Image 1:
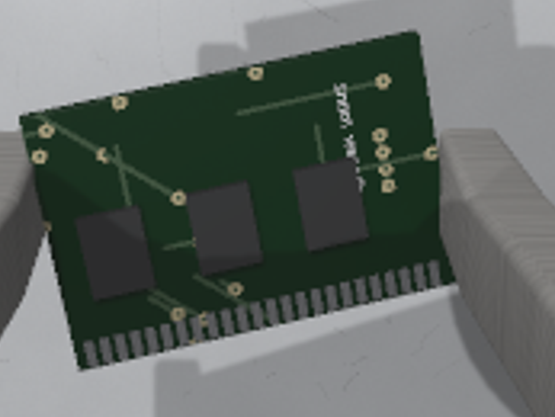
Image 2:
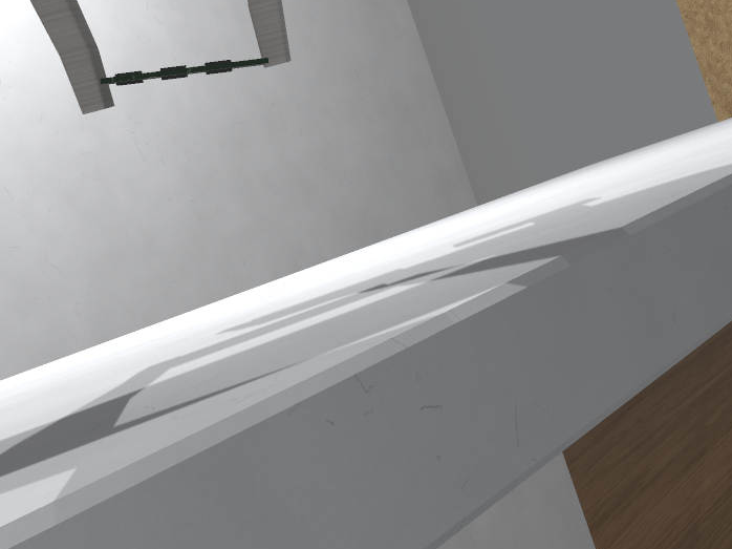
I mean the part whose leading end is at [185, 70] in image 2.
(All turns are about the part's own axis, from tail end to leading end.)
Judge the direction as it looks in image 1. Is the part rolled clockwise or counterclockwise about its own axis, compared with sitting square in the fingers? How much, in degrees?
7° counterclockwise

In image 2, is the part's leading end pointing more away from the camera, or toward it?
Toward

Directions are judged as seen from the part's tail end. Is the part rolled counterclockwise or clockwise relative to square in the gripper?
Counterclockwise
